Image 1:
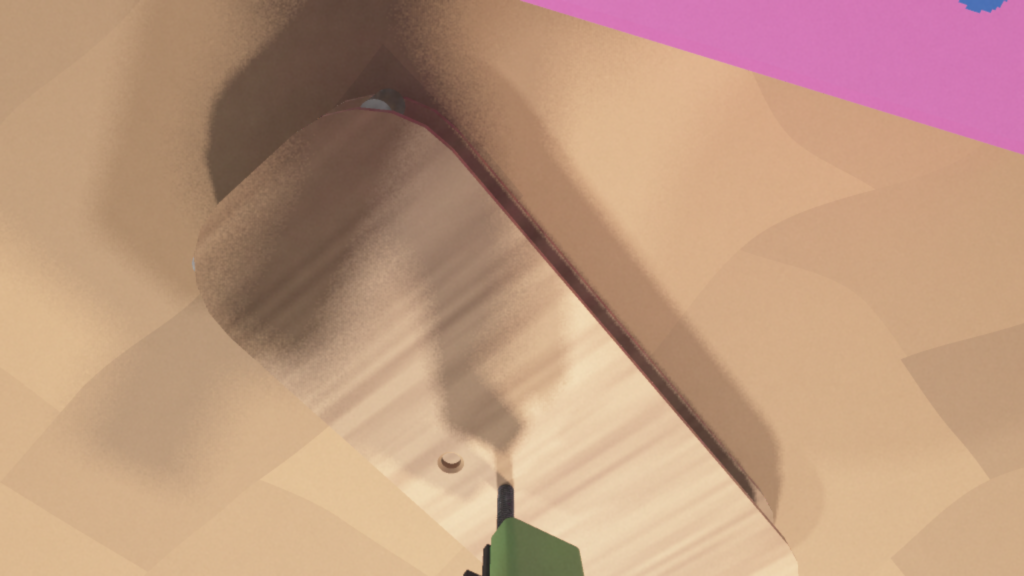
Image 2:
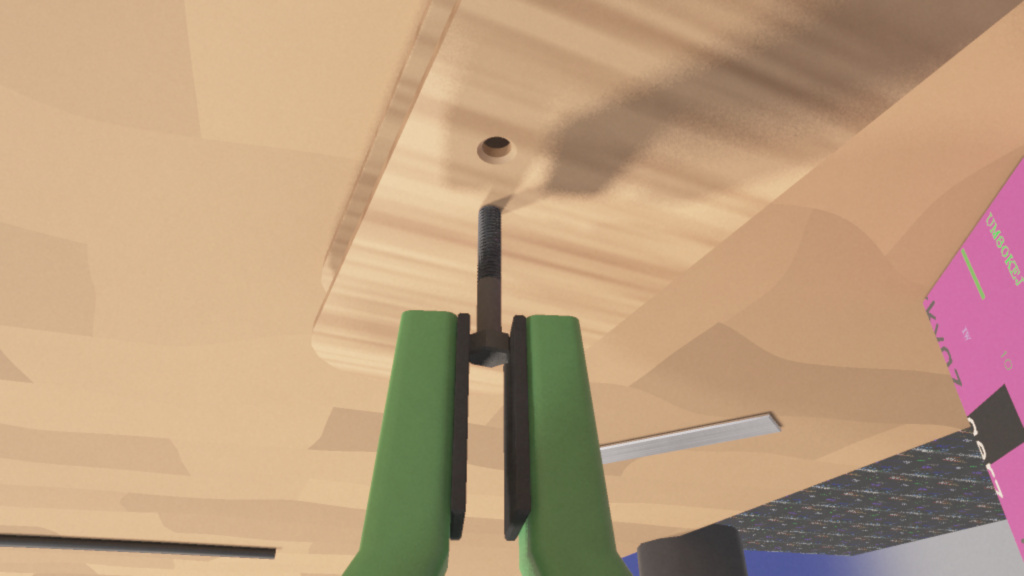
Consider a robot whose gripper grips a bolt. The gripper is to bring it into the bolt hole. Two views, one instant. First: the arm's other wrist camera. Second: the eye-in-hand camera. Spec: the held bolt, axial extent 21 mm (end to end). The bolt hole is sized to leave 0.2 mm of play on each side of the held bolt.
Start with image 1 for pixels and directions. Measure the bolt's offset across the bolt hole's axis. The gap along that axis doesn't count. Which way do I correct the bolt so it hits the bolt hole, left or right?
left
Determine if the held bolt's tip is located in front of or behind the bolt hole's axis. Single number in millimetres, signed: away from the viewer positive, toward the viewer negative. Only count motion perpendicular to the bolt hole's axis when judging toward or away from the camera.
5.1
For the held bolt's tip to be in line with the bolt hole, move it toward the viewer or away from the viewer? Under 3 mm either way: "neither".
Toward
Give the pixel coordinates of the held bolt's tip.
(505, 490)
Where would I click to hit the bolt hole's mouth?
(450, 462)
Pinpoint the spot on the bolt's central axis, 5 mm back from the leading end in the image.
(505, 510)
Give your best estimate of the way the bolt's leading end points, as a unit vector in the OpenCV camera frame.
[0.00, -0.41, 0.91]
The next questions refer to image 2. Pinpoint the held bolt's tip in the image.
(489, 212)
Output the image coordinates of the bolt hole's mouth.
(496, 151)
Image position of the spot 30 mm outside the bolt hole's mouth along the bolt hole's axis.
(497, 398)
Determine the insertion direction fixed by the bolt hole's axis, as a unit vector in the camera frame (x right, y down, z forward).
[-0.01, -0.85, 0.52]
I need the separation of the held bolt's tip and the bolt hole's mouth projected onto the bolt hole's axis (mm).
0.1
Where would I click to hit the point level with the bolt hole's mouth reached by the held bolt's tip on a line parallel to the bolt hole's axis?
(489, 211)
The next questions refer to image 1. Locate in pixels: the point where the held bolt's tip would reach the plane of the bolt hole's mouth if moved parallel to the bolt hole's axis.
(505, 489)
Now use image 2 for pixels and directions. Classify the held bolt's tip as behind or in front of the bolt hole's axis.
Behind
